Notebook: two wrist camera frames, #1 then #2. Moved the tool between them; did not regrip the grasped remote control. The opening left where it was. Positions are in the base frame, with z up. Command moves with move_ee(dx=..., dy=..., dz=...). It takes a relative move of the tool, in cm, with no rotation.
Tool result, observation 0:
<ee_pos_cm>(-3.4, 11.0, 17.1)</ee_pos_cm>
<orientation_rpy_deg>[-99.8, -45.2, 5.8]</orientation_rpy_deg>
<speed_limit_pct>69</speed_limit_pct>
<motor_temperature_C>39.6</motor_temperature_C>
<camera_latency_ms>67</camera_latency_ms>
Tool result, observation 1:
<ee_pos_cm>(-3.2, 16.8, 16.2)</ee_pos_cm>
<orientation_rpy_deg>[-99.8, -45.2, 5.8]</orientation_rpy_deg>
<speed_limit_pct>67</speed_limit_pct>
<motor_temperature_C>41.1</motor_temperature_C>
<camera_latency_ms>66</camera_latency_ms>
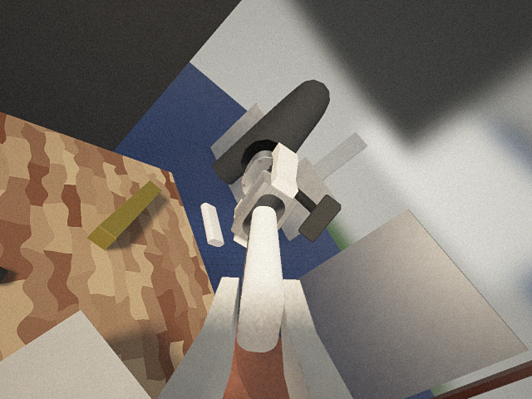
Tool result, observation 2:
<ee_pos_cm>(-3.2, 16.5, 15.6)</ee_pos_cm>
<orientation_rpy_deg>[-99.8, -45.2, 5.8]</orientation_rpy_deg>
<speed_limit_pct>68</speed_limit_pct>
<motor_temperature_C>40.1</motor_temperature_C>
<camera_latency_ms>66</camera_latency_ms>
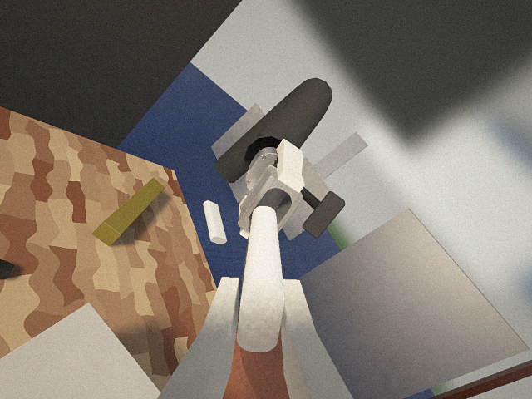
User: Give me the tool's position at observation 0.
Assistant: (-3.4, 11.0, 17.1)
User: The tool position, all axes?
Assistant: (-3.2, 16.5, 15.6)
